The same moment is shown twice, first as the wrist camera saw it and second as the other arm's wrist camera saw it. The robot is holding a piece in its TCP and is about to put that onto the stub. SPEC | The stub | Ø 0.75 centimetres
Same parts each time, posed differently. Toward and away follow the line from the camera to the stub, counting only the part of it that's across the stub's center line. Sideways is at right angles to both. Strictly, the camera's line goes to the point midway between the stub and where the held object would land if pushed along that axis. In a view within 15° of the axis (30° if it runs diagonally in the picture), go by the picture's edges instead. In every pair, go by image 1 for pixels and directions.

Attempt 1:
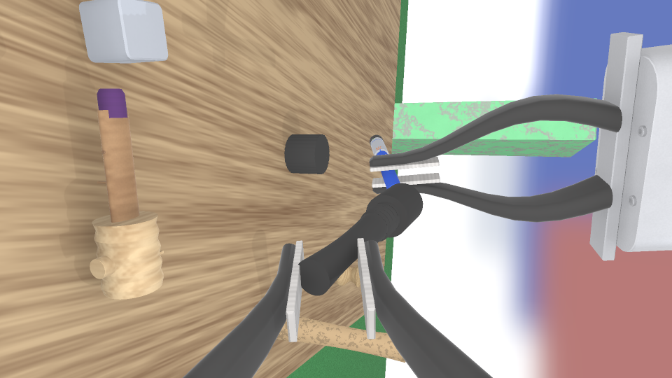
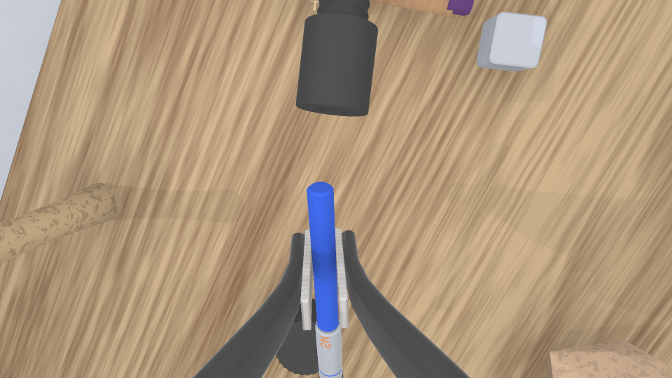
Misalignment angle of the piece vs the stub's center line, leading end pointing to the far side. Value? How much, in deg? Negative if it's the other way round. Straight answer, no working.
+17

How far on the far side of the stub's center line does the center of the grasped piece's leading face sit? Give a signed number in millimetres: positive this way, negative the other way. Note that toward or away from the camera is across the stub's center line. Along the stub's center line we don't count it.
-3.8

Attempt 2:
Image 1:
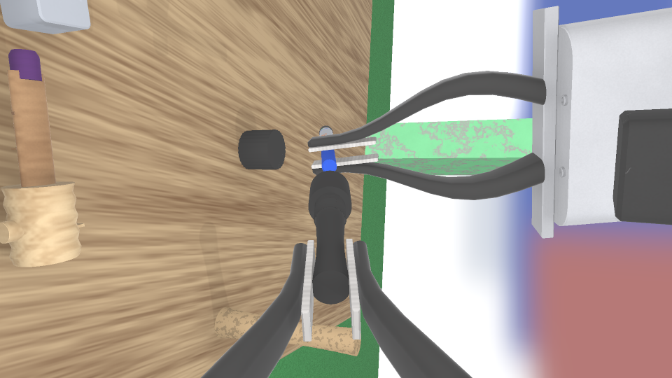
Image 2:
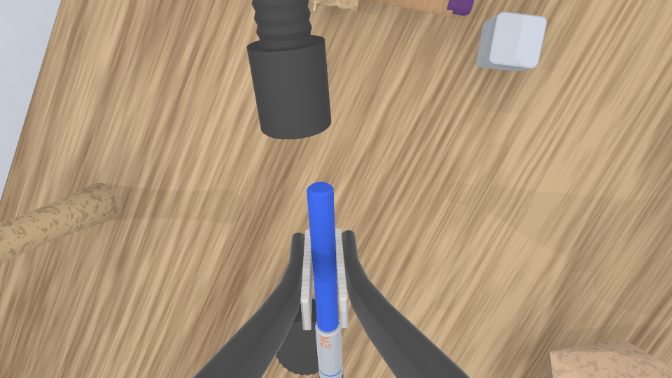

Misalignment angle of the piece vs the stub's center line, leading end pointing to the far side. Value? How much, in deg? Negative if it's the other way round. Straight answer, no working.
-2

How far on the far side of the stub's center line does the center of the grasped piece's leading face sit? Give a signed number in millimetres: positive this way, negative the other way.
+5.2

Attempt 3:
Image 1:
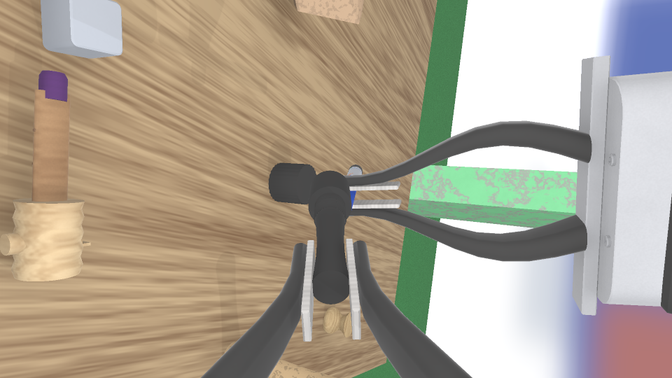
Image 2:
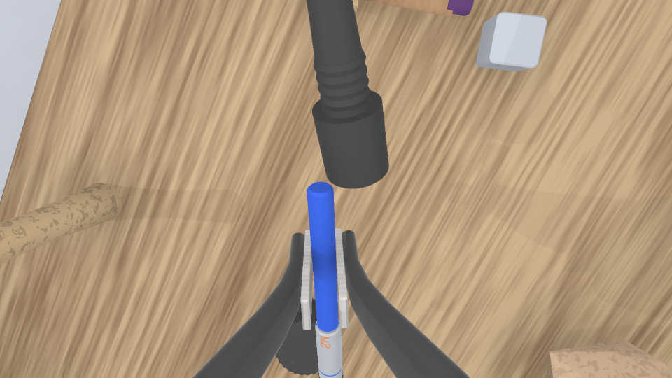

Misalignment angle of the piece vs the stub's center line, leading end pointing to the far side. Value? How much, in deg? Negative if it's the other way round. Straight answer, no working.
-4

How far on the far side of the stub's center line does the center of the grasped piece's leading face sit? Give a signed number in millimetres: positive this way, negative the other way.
-7.3
